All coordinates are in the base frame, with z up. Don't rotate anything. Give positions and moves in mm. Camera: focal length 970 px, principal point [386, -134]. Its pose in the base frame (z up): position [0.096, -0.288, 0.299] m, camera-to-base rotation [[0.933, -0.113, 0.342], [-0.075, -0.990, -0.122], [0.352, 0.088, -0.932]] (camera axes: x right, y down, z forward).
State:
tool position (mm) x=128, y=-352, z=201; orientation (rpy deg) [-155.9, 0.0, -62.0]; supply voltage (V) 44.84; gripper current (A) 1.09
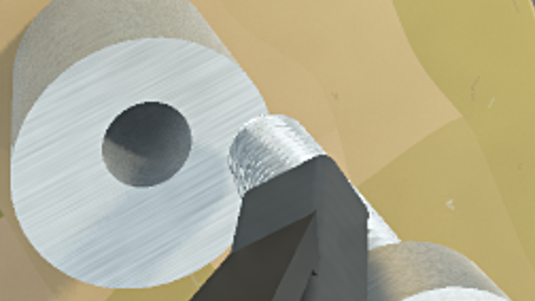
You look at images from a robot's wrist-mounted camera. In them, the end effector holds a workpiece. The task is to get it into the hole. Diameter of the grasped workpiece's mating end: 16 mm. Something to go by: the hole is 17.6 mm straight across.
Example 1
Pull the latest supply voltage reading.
44.84 V
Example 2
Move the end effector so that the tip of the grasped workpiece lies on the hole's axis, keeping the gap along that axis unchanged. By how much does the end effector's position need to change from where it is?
x=-20, y=-2, z=0
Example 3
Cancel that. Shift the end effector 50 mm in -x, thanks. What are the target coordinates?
x=78, y=-352, z=201
